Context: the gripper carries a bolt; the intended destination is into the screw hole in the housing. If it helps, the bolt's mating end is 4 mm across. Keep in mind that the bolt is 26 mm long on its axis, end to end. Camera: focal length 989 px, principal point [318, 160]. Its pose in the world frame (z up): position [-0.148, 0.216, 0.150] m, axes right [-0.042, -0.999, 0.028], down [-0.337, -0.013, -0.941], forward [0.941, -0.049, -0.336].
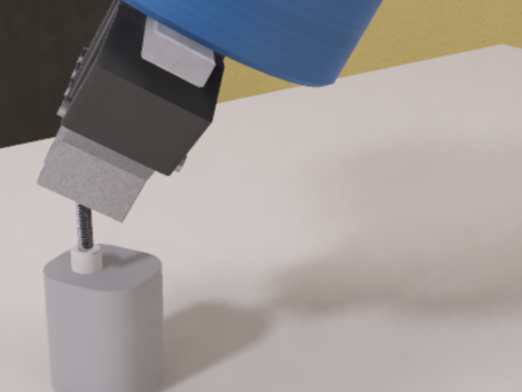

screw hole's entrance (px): [86, 248]
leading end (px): [86, 247]
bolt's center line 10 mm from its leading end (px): [83, 211]
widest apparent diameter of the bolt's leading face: 16 px
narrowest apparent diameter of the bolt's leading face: 6 px
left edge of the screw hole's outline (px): [77, 248]
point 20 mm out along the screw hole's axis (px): [82, 176]
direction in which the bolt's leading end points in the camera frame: [-0.03, 0.94, 0.34]
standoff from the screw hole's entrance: 2.9 mm
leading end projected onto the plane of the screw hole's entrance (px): [86, 257]
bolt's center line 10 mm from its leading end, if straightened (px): [84, 211]
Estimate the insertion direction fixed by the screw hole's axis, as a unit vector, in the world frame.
[0.00, 0.00, -1.00]
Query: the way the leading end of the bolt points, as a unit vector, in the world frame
[0.01, 0.00, -1.00]
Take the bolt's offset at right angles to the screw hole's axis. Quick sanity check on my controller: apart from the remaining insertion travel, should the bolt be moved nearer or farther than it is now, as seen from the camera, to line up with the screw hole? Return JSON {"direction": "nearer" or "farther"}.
{"direction": "farther"}
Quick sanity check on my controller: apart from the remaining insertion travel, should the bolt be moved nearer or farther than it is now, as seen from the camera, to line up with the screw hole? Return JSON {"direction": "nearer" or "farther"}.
{"direction": "farther"}
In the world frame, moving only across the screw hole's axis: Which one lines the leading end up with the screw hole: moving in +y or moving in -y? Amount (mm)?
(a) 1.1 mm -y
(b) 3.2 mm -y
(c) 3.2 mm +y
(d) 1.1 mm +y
d
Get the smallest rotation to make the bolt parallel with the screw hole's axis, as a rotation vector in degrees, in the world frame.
[0, 0, 0]
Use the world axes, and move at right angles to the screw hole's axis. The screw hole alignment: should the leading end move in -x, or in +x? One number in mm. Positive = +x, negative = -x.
5.7
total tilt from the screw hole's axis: 0 degrees
